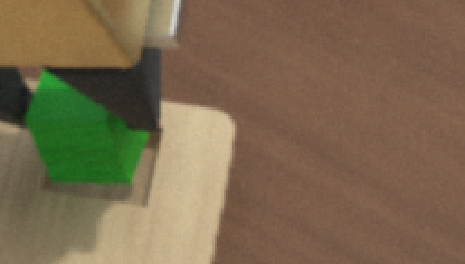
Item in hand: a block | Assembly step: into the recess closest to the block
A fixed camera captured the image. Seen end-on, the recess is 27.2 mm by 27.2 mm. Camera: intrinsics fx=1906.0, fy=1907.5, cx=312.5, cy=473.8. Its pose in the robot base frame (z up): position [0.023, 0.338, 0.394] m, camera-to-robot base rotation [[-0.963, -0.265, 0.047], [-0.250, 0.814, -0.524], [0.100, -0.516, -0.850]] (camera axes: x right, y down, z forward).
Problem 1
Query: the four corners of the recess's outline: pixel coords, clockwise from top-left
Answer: (61, 110), (163, 127), (146, 206), (40, 190)

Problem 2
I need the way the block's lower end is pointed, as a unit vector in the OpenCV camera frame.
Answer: [0.19, 0.55, 0.81]

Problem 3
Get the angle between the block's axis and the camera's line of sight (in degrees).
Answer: 46.7°

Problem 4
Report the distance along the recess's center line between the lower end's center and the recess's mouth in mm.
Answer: 4.2 mm

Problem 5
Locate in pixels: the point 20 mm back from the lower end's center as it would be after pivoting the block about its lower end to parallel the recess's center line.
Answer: (103, 99)

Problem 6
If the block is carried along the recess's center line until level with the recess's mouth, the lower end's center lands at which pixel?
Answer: (102, 163)

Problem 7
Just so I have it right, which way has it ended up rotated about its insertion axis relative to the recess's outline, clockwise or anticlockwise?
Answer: Clockwise

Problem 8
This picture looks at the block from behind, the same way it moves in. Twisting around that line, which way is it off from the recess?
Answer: Clockwise.

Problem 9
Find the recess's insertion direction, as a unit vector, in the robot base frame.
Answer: [0.00, 0.00, -1.00]

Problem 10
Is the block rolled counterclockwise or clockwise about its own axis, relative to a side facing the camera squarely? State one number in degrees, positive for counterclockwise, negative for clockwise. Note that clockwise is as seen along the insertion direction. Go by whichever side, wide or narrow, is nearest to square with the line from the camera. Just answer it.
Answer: -31.5

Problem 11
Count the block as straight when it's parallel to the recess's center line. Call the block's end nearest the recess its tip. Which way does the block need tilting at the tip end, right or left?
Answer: Left

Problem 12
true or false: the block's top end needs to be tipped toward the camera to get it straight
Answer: true

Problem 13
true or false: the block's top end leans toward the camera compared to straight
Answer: false

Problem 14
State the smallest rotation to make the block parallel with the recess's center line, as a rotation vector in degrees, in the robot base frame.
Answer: [1, -17, 0]

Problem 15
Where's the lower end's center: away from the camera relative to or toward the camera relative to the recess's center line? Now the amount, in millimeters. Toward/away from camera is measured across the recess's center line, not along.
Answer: toward, 1.7 mm

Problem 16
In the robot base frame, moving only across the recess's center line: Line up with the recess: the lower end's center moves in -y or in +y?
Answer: -y
